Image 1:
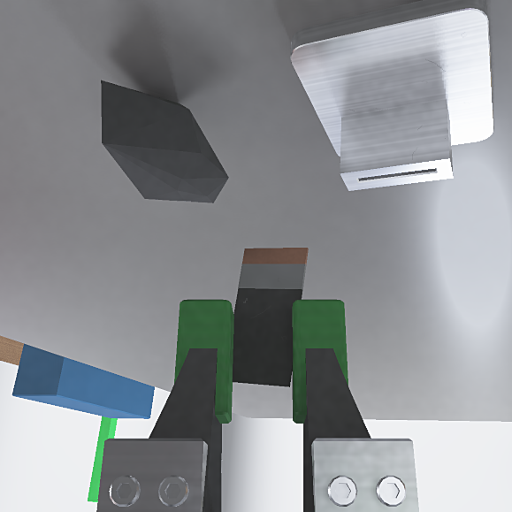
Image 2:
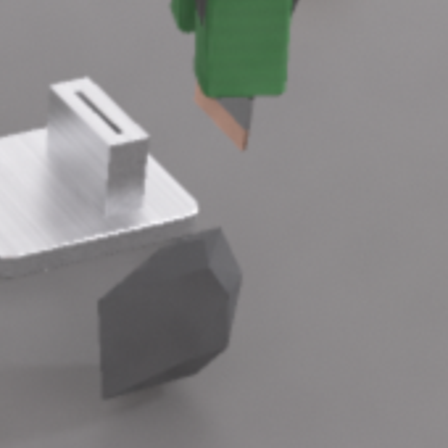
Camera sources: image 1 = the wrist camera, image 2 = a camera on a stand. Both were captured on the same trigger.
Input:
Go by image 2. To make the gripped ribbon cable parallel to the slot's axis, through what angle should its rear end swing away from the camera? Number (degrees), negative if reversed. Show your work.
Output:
If it were straight, the gripped ribbon cable would be seen about 60° from end-on
It's seen about 56° from end-on
Its rear end leans 60 - 56 = 4° nearer to the camera, so its tip points further from the camera
So: 4
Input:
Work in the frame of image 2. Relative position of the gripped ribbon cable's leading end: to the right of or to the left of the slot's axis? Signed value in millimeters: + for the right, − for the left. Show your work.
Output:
Tip at [219, 124], slot at [98, 110]
Gap along the axis ≈ 11.4 mm
Pushed straight in, it lands at [213, 183]
Its miss has a component of 120.7 px to the right
Scale that way ≈ 5.86 px/mm
Offset = 120.7 / 5.86 = 20.6 mm
So: 20.6
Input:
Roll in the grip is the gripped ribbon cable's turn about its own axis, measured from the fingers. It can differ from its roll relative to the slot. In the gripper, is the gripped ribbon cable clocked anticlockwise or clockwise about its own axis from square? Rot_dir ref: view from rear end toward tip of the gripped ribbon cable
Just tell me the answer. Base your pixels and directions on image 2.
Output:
anticlockwise
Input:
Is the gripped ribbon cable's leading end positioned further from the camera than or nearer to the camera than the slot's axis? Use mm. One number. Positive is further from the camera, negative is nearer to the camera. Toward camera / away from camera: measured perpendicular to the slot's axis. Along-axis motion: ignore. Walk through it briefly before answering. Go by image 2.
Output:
Image 2: tip at [219, 124], slot at [98, 110]
Image 1: tip at [275, 248], slot at [396, 175]
Let g be the gap along the axis, d the offset away from image 2's camera, and s the offset to the right in image 2
s ≈ 20.6 mm
In image 2 it looks -1.0 mm out along the axis: 0.87 g + 0.5 d - 0.01 s = -1.0
In image 1 it looks -27.6 mm across the axis (right is positive): 0.93 d - 0.38 s = -27.6
Solving: g = 11.3 mm, d = -21.3 mm
So: -21.3
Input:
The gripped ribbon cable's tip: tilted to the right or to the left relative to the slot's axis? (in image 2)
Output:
left
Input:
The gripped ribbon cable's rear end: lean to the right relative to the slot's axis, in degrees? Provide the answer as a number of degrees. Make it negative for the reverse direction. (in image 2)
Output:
3
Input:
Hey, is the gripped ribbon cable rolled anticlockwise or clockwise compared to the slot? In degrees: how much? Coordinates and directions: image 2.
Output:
0°
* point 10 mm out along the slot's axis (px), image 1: [396, 218]
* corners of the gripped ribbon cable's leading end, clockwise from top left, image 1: [244, 248], [307, 247], [308, 248], [246, 249]
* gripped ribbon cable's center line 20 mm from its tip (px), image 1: [263, 332]
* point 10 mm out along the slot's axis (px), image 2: [102, 60]
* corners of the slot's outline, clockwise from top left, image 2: [73, 90], [80, 88], [124, 131], [117, 133]
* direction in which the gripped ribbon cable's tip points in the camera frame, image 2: [-0.05, 0.78, 0.63]
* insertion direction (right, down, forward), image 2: [-0.01, 0.82, 0.57]
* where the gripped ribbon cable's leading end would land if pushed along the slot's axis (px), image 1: [279, 204]
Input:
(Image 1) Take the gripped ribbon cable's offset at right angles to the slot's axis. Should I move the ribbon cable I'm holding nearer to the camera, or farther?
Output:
I should move it nearer.
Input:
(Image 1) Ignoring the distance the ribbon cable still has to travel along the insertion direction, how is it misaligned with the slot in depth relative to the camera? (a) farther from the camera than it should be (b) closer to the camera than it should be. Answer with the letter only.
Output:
a
